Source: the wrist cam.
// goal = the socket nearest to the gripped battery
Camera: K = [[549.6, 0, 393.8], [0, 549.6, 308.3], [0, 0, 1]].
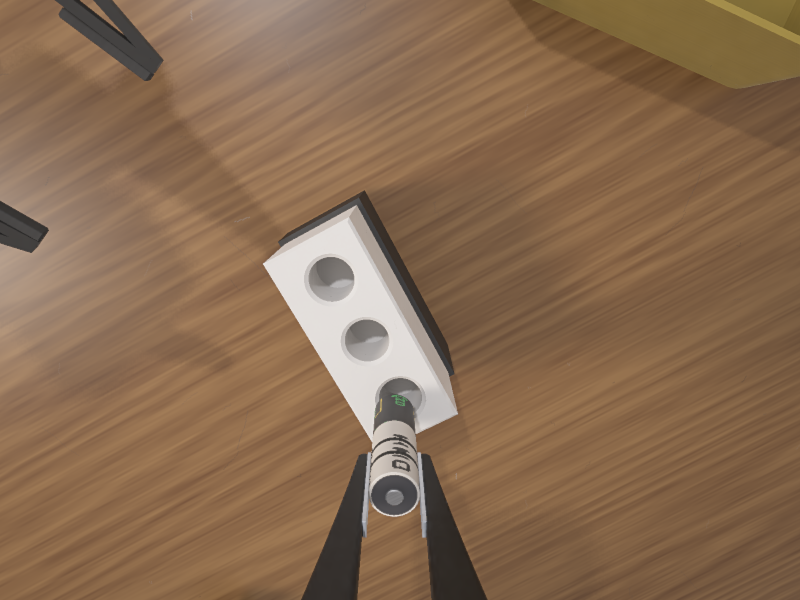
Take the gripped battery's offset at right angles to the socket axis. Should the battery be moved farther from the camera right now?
No
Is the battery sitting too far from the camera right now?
Yes
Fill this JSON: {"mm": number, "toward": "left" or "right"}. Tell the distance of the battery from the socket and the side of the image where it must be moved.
{"mm": 2.3, "toward": "right"}
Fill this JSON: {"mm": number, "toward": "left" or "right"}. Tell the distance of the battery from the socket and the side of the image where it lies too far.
{"mm": 2.3, "toward": "left"}
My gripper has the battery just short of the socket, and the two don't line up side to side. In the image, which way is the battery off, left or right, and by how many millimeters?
Left, 2.3 mm
